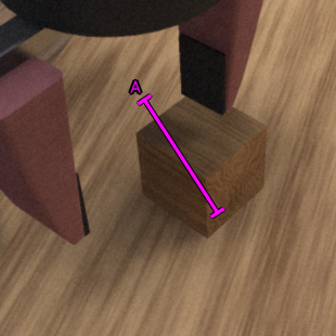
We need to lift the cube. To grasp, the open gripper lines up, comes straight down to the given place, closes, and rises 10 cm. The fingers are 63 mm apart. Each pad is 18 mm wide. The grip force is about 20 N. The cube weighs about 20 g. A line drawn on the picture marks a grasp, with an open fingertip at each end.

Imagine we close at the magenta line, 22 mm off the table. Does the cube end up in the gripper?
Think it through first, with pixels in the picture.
Open fingertips: (144, 99) and (217, 212)
Way in: clear.
The fingers overlap it by 11 mm from their tips.
Width at the pads: 37 mm
Once gripped, the pads press on it about 10° from head-on.
Weight: about 20 g
Center of mass: (202, 161), 8 mm horizontally from the middle of where it's gripped
The pads can hold that.
Answer: Yes.
